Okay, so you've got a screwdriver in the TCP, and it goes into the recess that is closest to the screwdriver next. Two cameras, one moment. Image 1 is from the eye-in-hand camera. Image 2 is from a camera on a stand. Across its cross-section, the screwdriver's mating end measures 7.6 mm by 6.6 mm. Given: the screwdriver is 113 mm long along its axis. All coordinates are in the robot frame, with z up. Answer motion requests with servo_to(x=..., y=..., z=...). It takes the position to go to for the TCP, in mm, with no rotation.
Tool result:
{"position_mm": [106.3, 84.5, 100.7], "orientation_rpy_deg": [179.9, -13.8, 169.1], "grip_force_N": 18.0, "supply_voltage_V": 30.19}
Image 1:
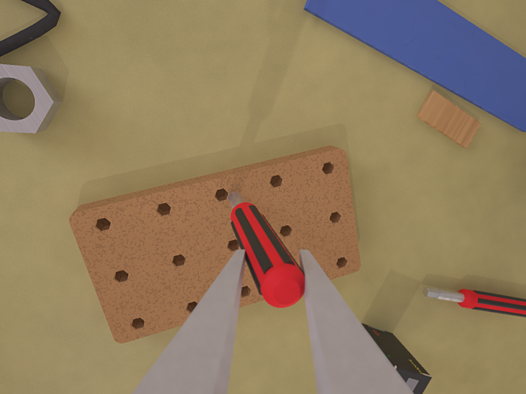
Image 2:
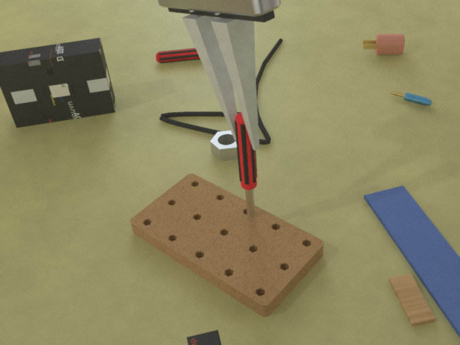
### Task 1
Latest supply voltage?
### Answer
30.19 V

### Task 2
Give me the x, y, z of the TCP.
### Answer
[106.3, 84.5, 100.7]

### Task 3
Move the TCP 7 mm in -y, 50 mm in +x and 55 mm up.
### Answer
servo_to(x=156.3, y=77.5, z=155.7)
